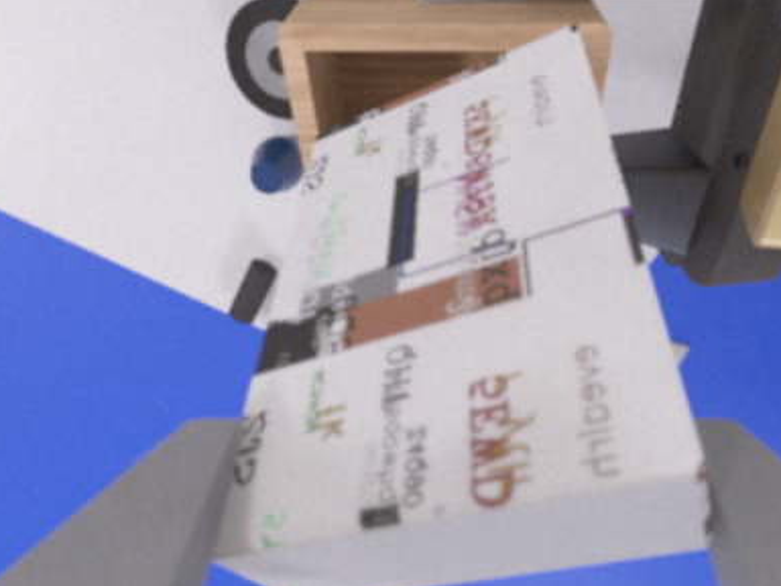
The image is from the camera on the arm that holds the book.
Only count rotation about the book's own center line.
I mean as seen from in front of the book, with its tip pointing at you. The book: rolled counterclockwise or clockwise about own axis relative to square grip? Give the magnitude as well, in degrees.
22° clockwise

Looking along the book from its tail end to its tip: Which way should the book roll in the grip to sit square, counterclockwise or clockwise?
clockwise
